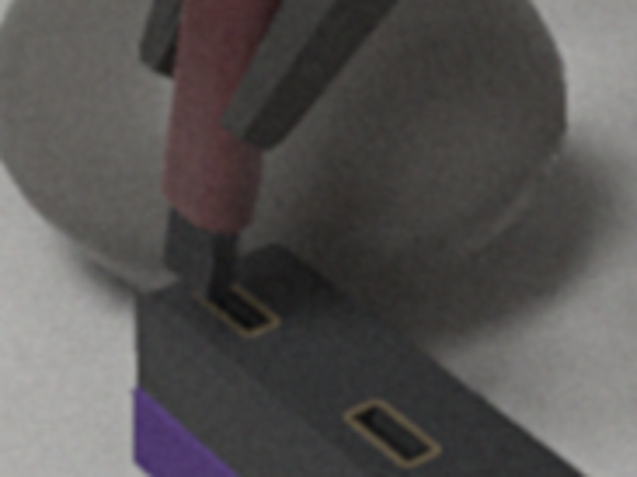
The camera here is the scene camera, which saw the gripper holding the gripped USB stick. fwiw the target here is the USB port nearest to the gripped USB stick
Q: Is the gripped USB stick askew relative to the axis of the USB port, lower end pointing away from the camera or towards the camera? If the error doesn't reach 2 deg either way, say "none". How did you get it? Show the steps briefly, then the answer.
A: Lower end at (195, 281)
30 mm back along its center line: (223, 89)
If it were straight, that would be at (196, 97)
The difference has a component of 11.4 px away from the camera
At about 3.67 px/mm, that's 11.4 / 3.67 = 3.1 mm
Its upper end leans asin(3.1 / 30) = 6° that way, so its lower end points towards the camera
So: Towards
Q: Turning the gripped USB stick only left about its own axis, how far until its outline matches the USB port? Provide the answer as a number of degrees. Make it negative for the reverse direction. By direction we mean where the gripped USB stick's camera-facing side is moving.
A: -3
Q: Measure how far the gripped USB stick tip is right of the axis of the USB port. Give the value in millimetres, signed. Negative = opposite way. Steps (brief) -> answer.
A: Lower end at (195, 281), USB port at (236, 307)
Gap along the axis ≈ 7.7 mm
Pushed straight in, it lands at (195, 324)
Its miss has a component of 40.7 px left
Scale that way ≈ 6.71 px/mm
Offset = 40.7 / 6.71 = 6.1 mm
So: -6.1
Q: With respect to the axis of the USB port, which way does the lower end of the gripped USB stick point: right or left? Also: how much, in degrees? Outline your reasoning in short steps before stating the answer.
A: Lower end at (195, 281)
30 mm back along its center line: (223, 89)
If it were straight, that would be at (196, 97)
The difference has a component of 27.2 px right
At about 7.37 px/mm, that's 27.2 / 7.37 = 3.7 mm
Its upper end leans asin(3.7 / 30) = 7° that way, so its lower end points left
So: 7 deg left
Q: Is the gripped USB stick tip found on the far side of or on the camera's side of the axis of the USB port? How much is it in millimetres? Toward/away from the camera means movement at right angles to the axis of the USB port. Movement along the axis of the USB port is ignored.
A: 4.4 mm to the camera's side
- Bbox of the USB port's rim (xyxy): [197, 281, 275, 334]
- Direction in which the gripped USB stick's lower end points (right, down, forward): [-0.15, 0.81, 0.57]
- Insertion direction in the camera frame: [-0.03, 0.75, 0.66]
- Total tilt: 9 deg
